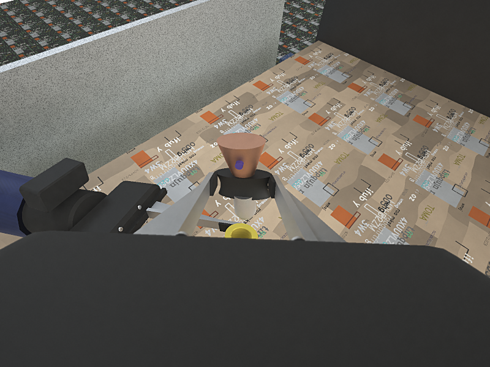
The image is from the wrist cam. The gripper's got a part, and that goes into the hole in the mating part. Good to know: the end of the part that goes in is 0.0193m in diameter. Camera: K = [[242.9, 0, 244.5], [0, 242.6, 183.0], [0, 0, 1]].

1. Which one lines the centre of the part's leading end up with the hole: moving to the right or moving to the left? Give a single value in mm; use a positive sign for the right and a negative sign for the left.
-0.2

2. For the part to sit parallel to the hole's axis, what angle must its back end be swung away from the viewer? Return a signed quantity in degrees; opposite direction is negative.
1.4
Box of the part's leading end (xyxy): [238, 209, 253, 220]
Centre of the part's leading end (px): [245, 214]
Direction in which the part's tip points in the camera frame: [0.05, 0.77, 0.64]
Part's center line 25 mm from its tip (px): [244, 193]
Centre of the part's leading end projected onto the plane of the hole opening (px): [241, 235]
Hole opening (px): [241, 235]
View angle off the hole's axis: 38.5°
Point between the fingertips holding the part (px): [242, 179]
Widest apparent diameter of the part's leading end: 15 px
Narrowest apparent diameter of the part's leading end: 11 px
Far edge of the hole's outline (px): [243, 227]

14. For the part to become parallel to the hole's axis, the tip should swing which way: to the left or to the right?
Left

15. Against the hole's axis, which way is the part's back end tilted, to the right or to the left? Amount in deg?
9.6° left
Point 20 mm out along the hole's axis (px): [244, 222]
